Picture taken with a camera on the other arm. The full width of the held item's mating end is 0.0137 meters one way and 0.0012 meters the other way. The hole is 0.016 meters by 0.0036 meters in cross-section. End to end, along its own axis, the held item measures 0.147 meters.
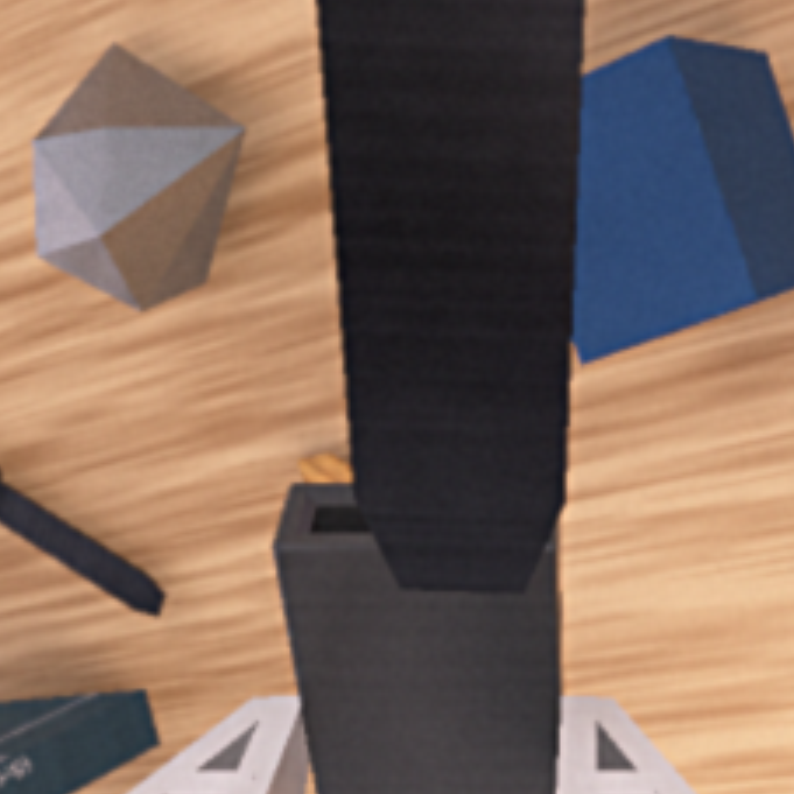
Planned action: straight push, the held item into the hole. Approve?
No. Swing the held item's rear end 3° left, pivoting on its tip. Move the held item 2.6 mm left and 11.8 mm to the far side. Then push it straight in.
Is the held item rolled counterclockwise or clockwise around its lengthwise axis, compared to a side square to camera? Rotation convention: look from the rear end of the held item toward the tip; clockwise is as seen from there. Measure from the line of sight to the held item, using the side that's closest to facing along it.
Clockwise
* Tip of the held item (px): [462, 588]
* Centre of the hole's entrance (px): [418, 511]
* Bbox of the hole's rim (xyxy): [307, 497, 527, 526]
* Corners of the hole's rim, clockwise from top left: [315, 497], [527, 497], [525, 526], [307, 526]
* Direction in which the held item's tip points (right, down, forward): [-0.05, 0.77, 0.64]
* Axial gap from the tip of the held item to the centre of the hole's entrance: 1.9 mm
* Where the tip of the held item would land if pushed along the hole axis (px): [463, 610]
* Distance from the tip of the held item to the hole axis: 12.1 mm
